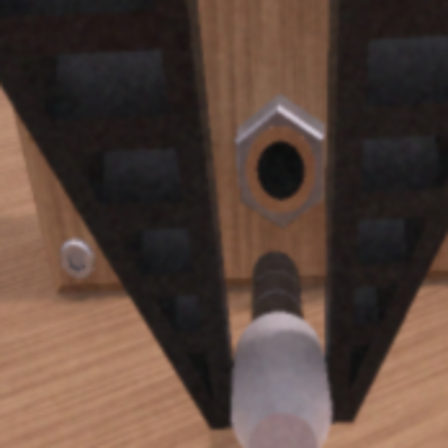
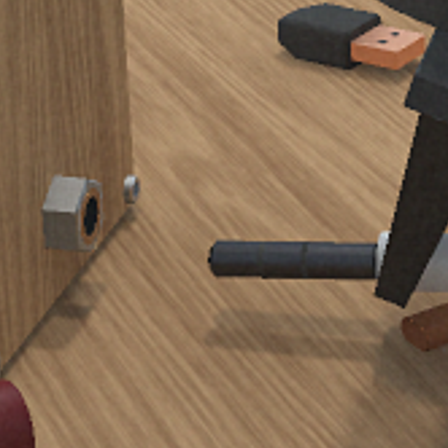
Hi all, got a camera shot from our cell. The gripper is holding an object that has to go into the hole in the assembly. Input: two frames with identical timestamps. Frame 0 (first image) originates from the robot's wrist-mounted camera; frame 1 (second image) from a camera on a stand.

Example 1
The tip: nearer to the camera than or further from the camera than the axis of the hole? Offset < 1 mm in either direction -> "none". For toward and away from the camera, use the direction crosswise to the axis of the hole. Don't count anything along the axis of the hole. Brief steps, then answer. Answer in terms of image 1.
Image 1: tip at (275, 276), hole at (280, 171)
Image 2: tip at (211, 258), hole at (90, 216)
Let g be the gap along the axis, d the offset away from image 1's camera, and s the offset to the right in image 1
s ≈ 0.6 mm
In image 1 it looks 11.0 mm out along the axis: 0.25 g + 0.97 d - 0.01 s = 11.0
In image 2 it looks 21.5 mm out along the axis: 0.94 g + 0.11 d + 0.33 s = 21.5
Solving: g = 22.0 mm, d = 5.7 mm
Answer: Further
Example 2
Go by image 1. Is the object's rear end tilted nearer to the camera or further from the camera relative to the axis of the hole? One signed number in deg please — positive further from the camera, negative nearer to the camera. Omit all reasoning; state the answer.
-4
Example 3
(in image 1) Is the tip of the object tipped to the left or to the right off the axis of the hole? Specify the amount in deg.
Left, 2°
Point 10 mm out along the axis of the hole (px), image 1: (278, 194)
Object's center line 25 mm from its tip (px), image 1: (278, 346)
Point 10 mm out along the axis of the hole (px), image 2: (144, 221)
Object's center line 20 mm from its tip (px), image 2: (324, 260)
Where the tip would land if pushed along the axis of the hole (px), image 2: (92, 246)
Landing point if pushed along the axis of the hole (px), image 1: (280, 218)
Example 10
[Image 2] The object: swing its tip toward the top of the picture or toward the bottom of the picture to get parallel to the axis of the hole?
Up
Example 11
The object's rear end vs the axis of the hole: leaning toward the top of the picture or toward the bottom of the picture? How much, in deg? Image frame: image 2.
Up, 5°
